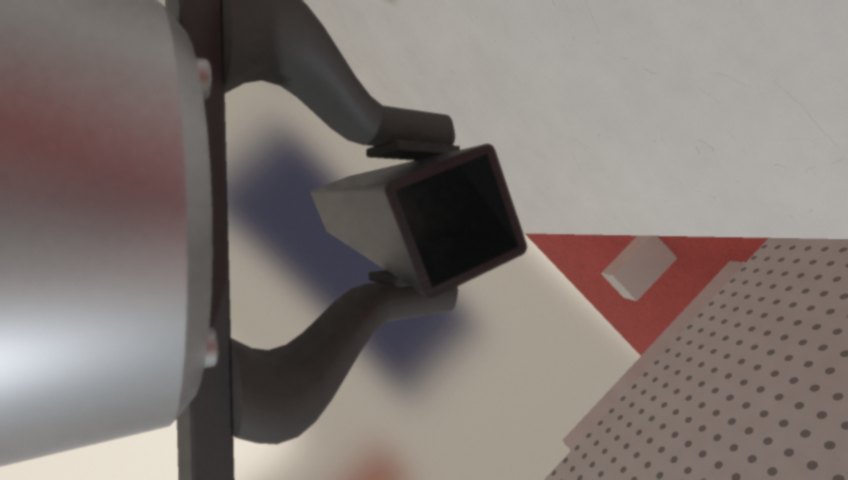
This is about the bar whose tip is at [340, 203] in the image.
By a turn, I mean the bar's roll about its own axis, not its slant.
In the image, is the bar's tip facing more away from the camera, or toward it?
away
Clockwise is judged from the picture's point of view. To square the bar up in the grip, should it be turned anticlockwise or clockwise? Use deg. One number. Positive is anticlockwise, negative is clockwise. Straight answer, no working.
-21.3
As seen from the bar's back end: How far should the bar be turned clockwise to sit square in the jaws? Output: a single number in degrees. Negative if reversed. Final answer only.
21.3
